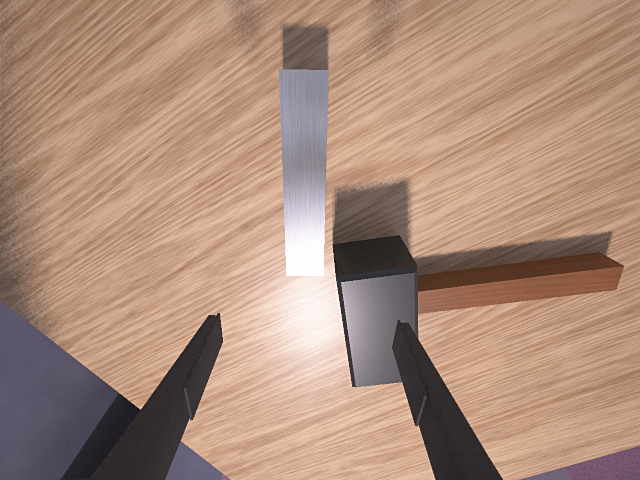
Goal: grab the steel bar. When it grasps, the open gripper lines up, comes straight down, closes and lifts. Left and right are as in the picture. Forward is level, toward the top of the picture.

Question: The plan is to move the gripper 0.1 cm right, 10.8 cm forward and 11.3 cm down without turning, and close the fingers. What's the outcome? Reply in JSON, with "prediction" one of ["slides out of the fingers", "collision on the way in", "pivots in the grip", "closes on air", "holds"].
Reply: {"prediction": "closes on air"}

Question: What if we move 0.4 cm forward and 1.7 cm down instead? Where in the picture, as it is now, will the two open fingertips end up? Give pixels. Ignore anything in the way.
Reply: [232, 293] and [387, 299]

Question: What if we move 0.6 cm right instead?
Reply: [238, 327] and [410, 333]

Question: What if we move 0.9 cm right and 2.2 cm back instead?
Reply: [249, 368] and [408, 373]

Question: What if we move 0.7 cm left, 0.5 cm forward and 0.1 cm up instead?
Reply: [200, 319] and [378, 326]

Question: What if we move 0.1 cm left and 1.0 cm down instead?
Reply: [226, 311] and [386, 317]

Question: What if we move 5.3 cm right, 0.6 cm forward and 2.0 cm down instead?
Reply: [352, 284] and [502, 290]

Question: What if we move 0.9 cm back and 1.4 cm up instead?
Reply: [213, 375] and [401, 381]

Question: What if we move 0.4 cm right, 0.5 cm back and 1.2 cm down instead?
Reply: [241, 317] and [396, 323]
